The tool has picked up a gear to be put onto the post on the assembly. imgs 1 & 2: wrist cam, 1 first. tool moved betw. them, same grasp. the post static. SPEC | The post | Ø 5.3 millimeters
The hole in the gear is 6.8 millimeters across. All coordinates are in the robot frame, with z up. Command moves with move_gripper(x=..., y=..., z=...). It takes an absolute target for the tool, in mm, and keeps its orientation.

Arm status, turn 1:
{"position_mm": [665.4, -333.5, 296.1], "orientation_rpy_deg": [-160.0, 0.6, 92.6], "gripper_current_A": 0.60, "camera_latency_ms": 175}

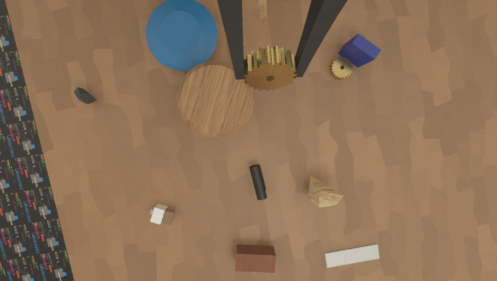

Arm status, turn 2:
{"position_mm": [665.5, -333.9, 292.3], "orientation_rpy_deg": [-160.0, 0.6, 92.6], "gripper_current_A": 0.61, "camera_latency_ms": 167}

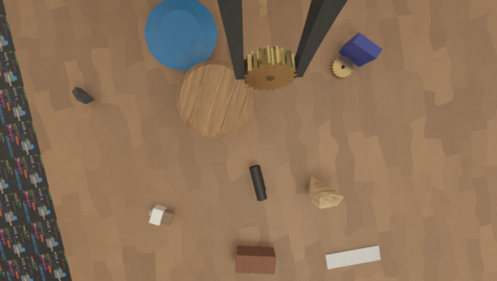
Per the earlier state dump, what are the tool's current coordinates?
[665.5, -333.9, 292.3]
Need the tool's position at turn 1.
[665.4, -333.5, 296.1]
